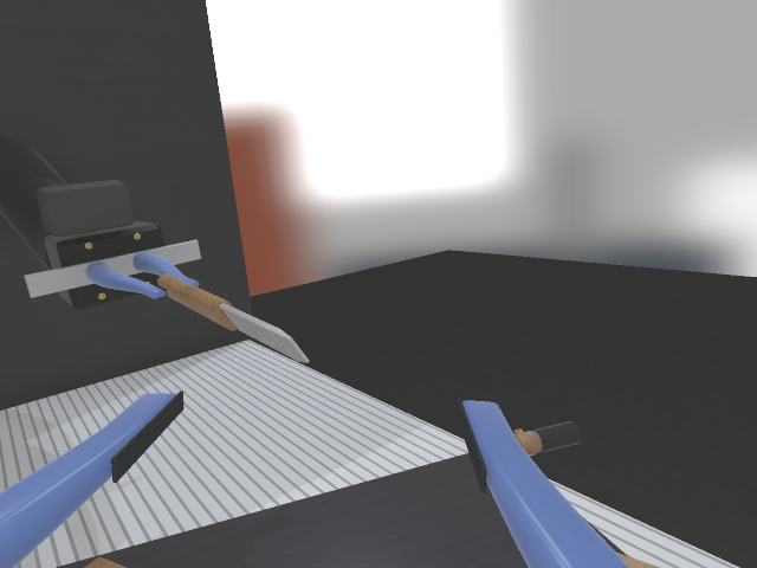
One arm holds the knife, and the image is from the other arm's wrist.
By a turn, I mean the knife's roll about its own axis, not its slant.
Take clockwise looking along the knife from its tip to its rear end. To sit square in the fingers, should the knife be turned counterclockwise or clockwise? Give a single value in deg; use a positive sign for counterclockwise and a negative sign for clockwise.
-27.3
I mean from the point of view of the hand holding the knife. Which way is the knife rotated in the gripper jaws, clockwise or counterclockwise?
Clockwise
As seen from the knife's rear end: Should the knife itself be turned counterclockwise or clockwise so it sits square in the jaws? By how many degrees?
Counterclockwise, 27.3°
